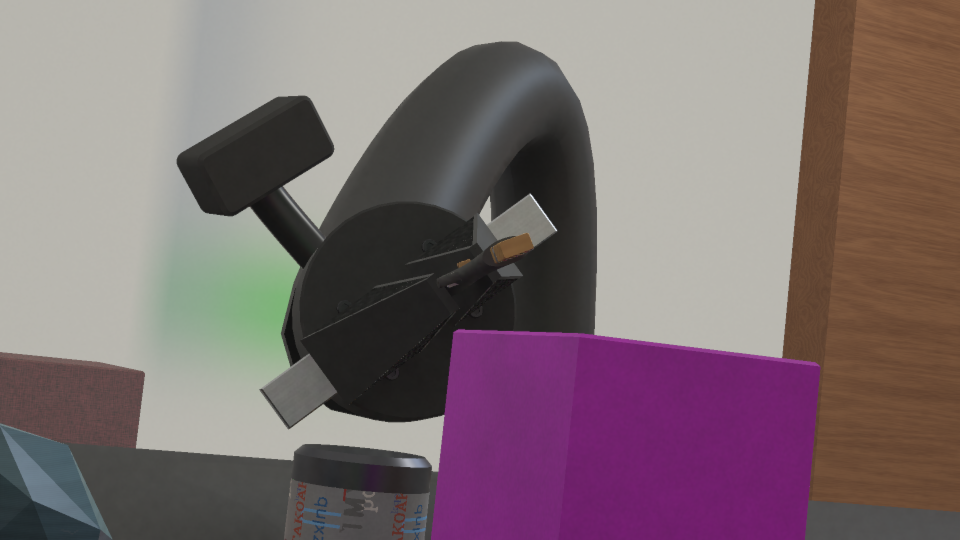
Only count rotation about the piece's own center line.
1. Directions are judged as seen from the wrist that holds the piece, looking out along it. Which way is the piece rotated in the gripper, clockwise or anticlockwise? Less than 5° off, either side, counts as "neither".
Anticlockwise
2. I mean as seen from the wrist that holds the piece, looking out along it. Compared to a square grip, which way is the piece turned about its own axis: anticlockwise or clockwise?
Anticlockwise
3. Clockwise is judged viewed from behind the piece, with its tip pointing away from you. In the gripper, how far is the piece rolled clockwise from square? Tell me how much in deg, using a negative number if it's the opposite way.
-16
